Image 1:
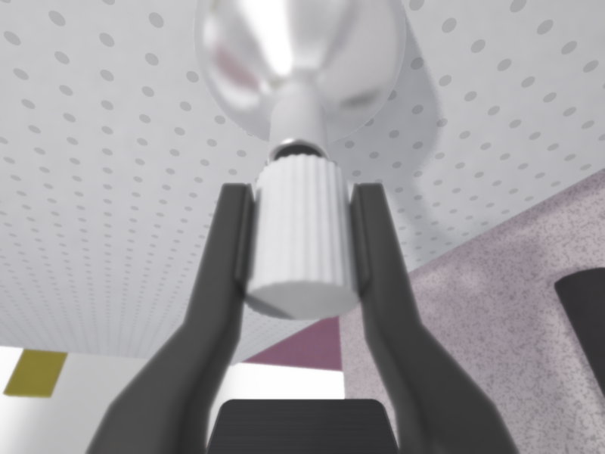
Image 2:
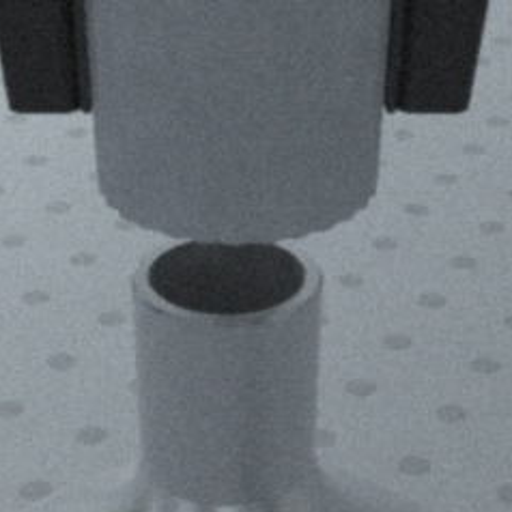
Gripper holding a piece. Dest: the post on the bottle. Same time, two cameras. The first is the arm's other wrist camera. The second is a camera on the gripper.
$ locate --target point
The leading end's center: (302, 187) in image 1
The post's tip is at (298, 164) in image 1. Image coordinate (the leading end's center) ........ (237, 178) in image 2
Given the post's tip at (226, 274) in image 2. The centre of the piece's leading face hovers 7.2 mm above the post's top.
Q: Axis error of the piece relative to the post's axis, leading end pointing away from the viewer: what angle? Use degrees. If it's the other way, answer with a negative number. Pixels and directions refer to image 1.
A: 0
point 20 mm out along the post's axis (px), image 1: (297, 239)
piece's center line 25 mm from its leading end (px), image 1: (302, 300)
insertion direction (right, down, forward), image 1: [0.00, -0.83, 0.55]
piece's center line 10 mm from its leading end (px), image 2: (237, 27)
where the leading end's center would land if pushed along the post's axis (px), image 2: (237, 273)
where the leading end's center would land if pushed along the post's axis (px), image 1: (302, 163)

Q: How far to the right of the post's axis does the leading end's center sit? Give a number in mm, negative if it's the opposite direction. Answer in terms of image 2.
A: 0.8
